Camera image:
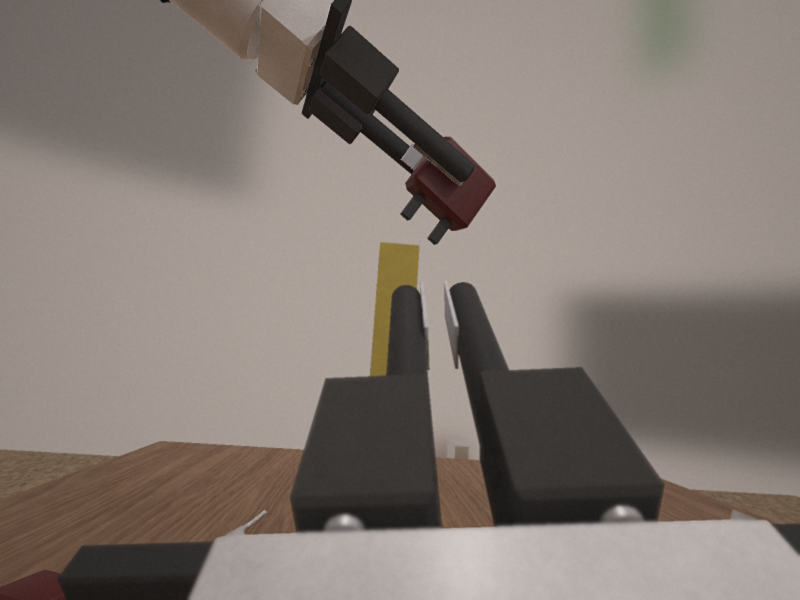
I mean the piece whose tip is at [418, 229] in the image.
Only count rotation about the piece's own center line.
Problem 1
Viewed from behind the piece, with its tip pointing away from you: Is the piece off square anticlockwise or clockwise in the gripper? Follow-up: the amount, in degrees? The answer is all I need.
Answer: 4° anticlockwise
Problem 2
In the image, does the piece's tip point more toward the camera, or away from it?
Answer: toward
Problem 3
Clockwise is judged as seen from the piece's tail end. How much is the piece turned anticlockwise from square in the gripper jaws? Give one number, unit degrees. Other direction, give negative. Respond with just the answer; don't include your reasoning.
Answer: 4
